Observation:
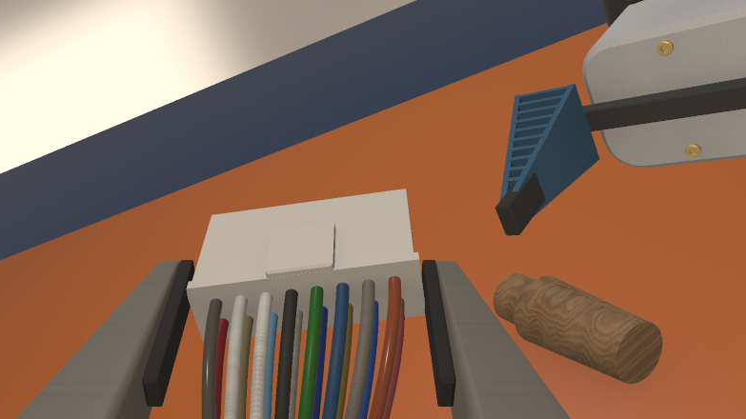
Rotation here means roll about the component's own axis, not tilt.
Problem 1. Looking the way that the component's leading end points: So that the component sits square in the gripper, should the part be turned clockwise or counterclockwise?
clockwise
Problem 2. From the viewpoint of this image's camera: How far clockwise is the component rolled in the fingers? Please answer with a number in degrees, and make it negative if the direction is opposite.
-9
